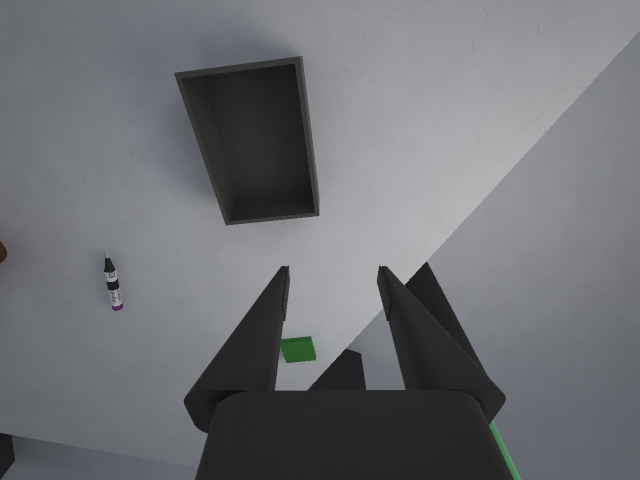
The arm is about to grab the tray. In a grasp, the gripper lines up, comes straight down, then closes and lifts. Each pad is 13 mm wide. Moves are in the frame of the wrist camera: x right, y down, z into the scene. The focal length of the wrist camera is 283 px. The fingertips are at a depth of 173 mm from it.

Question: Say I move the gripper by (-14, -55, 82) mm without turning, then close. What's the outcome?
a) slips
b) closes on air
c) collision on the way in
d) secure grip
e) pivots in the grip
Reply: b

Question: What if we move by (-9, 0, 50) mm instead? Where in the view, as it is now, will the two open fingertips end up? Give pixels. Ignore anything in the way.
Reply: (284, 265) and (353, 265)

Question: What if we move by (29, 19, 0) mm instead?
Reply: (337, 304) and (425, 304)

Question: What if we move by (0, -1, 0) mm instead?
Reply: (289, 271) and (378, 271)

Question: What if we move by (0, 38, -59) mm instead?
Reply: (273, 384) and (407, 384)
